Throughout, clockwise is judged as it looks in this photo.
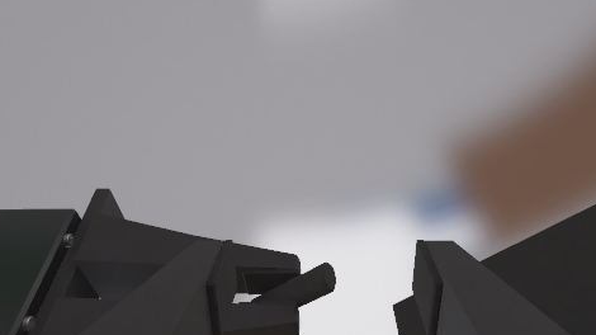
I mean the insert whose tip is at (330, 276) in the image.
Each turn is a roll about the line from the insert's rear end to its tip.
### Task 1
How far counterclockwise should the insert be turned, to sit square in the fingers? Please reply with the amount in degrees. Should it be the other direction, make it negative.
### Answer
0

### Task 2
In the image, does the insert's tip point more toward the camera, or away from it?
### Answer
Toward
